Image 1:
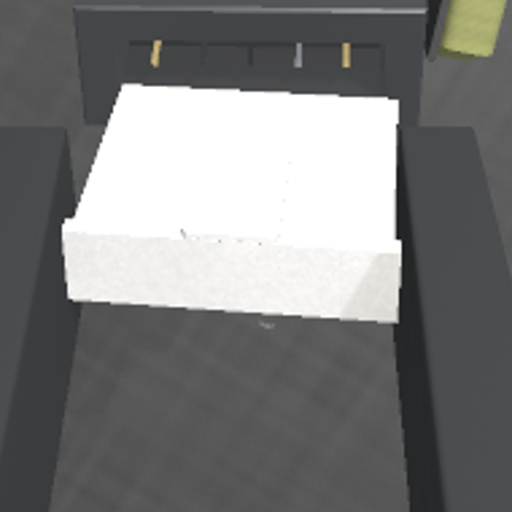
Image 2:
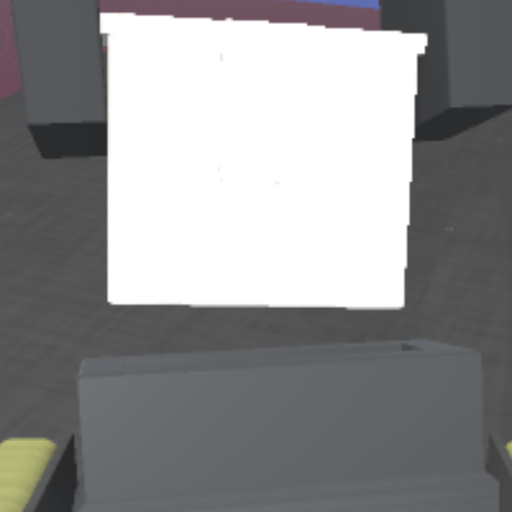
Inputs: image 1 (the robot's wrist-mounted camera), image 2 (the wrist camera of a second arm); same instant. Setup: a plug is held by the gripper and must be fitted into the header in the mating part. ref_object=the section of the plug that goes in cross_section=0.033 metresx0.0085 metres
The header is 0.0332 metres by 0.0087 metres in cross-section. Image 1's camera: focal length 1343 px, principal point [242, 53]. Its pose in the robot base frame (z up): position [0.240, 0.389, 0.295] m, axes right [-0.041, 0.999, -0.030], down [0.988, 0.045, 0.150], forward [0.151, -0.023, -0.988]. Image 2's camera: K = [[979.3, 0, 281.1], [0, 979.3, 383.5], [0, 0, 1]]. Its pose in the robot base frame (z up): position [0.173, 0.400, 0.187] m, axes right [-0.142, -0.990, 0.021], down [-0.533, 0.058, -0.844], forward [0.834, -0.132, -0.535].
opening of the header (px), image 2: [271, 354]
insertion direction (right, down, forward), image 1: [0.04, -0.56, 0.83]
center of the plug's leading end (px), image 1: [258, 120]
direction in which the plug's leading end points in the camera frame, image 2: [-0.04, 0.98, 0.19]
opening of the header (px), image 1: [249, 71]
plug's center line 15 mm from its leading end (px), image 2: [258, 169]
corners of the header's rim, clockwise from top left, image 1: [113, 40], [386, 43], [382, 101], [118, 97]

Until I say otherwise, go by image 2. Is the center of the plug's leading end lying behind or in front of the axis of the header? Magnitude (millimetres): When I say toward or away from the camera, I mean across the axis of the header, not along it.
3.0 mm behind

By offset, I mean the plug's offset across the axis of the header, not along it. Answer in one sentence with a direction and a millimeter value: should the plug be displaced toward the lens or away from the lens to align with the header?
It should be displaced 3.0 mm toward the lens.
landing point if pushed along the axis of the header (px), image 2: [256, 352]

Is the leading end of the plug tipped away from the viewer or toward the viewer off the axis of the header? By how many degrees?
4 deg away

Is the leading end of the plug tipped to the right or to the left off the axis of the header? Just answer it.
left

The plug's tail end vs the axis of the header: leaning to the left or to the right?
right
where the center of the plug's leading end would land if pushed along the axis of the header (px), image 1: [260, 92]
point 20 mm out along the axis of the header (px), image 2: [264, 174]
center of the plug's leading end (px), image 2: [253, 302]
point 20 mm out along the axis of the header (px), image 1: [242, 173]
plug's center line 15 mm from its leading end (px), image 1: [245, 192]
